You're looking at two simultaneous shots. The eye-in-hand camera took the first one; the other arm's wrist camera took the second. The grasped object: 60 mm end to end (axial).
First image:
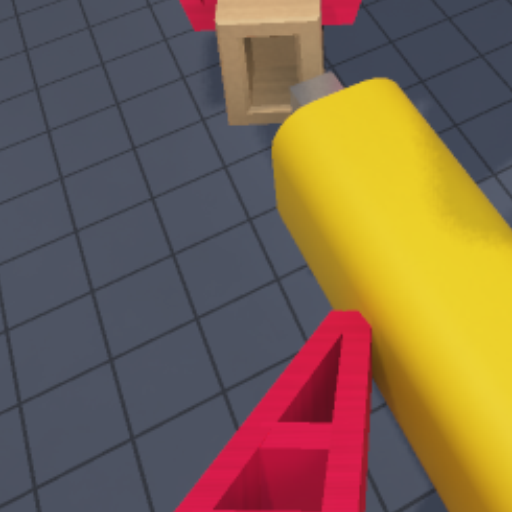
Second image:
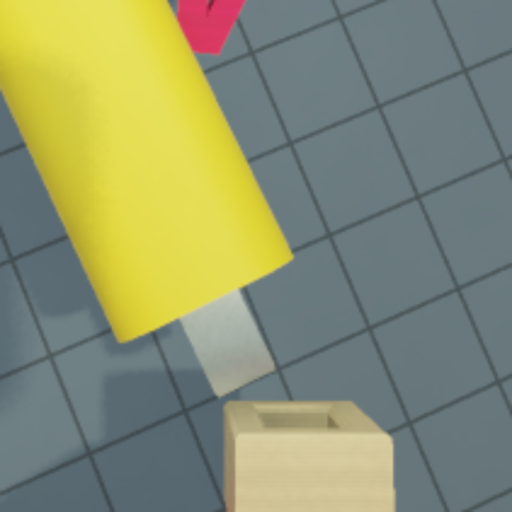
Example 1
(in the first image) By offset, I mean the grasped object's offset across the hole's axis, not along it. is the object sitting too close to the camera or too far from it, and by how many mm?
too far from the camera, 3 mm

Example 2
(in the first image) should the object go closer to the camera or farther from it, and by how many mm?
closer to the camera, 3 mm

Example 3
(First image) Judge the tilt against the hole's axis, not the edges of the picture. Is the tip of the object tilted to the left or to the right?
The tip is tilted to the left.

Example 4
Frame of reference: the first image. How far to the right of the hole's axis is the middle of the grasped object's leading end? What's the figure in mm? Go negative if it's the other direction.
5

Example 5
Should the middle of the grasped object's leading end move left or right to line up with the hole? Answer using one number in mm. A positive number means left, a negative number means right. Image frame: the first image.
5

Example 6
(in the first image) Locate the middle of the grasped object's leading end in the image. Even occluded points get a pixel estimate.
(311, 109)

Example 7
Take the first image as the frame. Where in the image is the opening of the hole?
(272, 75)

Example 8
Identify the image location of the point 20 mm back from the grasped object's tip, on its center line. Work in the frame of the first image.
(395, 234)

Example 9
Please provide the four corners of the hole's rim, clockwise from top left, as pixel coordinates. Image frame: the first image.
(242, 41), (294, 38), (300, 107), (250, 110)

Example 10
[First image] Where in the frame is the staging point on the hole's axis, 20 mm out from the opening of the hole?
(265, 215)

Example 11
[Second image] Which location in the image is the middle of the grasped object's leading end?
(243, 376)

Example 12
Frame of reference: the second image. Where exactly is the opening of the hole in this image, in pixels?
(300, 416)

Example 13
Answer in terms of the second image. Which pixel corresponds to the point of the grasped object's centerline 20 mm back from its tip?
(142, 166)

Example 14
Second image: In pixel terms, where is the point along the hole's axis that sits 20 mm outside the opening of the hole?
(296, 173)

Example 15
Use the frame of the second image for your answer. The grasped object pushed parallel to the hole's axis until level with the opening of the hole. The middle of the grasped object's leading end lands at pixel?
(243, 410)

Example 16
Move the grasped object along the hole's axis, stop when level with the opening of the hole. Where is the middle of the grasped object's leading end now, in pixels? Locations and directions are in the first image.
(311, 92)

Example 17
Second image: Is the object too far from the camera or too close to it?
Too far from the camera, by 3 mm.
